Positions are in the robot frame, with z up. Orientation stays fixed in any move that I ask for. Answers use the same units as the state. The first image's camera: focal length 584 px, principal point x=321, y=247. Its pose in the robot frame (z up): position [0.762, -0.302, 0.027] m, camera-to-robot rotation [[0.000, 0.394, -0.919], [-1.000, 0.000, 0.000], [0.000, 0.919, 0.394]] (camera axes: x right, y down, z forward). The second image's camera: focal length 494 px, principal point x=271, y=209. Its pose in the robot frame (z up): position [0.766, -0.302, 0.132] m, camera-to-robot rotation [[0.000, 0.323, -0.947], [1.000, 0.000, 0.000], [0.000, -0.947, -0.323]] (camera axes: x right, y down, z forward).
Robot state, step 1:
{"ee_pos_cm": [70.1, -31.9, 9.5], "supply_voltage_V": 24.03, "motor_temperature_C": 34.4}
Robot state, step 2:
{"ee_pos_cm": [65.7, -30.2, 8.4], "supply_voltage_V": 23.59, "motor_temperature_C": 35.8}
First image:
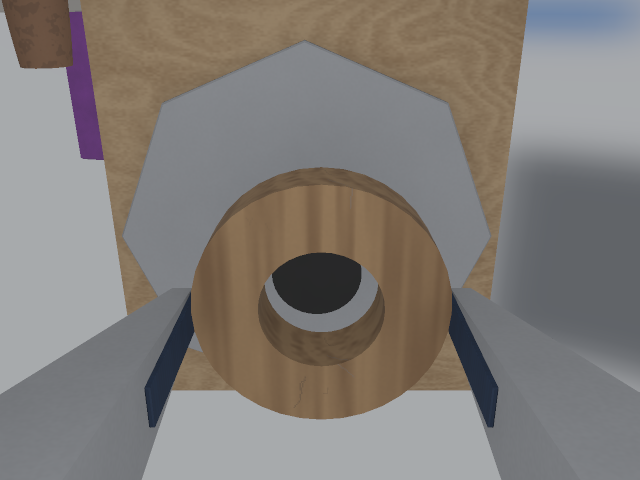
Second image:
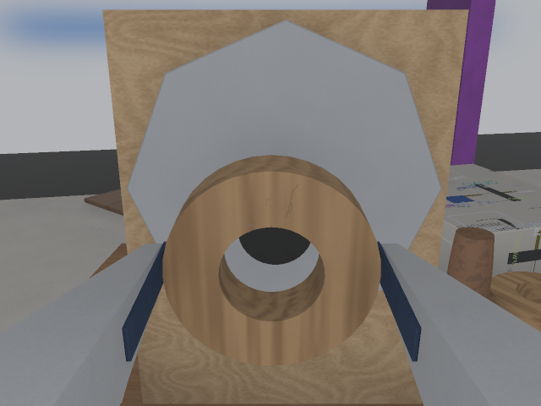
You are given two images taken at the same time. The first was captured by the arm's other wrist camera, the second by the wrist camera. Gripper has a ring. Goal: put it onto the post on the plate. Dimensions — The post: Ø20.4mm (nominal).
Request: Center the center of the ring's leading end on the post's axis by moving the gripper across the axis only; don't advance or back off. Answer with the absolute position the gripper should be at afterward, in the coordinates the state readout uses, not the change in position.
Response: [65.7, -30.1, 8.6]
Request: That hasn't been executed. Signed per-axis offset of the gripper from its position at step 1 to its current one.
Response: [-4.4, 1.7, -1.1]
